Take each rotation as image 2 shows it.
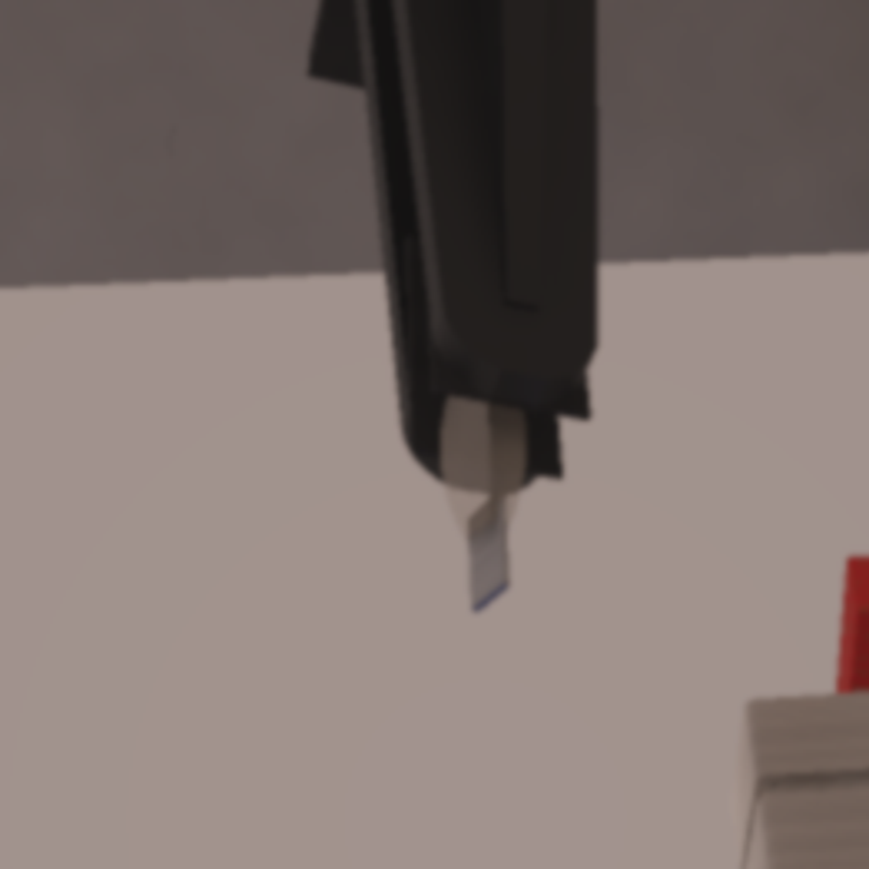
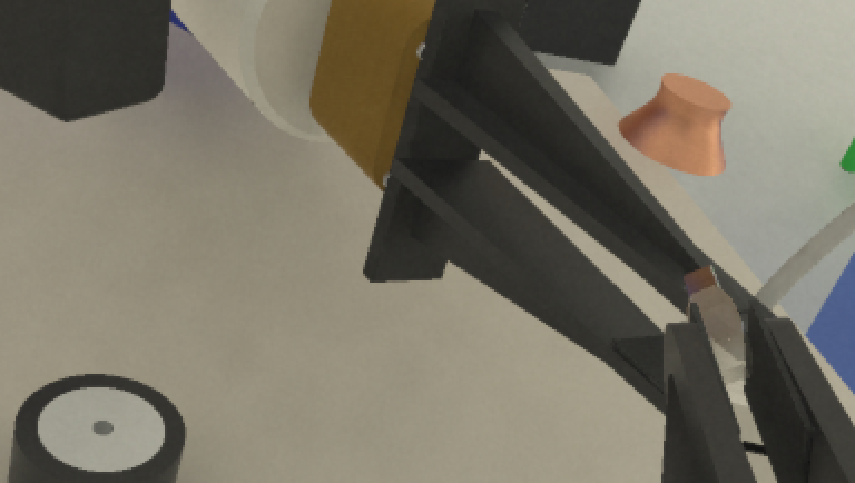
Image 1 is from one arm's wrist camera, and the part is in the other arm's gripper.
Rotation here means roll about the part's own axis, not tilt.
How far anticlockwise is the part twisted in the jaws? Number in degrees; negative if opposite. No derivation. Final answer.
22
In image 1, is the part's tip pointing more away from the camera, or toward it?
Toward
